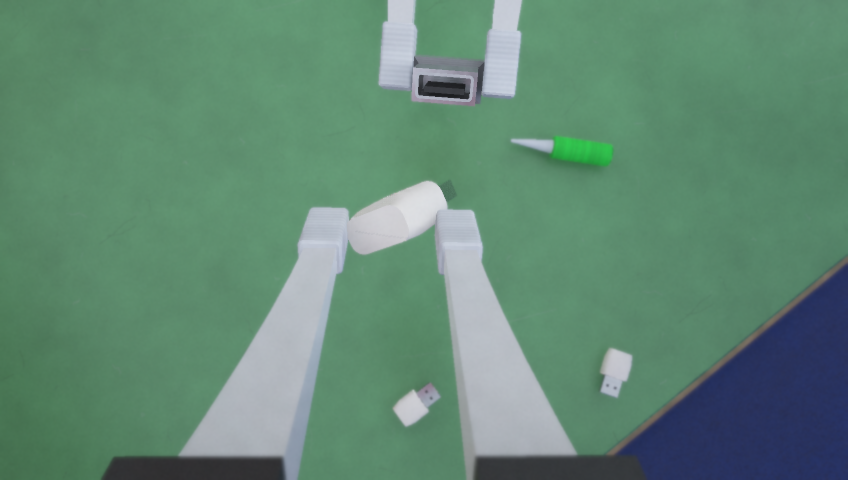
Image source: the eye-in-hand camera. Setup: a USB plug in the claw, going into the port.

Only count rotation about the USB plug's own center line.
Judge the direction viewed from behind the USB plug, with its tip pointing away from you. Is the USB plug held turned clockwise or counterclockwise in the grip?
counterclockwise
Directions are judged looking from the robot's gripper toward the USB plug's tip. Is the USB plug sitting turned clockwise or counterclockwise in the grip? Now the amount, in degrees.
27° counterclockwise
